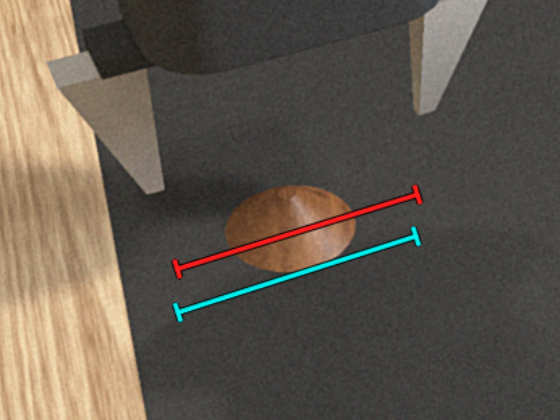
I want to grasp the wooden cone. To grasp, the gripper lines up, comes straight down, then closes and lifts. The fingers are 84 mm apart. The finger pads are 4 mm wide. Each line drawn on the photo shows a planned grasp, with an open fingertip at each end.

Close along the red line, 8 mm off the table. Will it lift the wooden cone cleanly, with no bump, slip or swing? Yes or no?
No
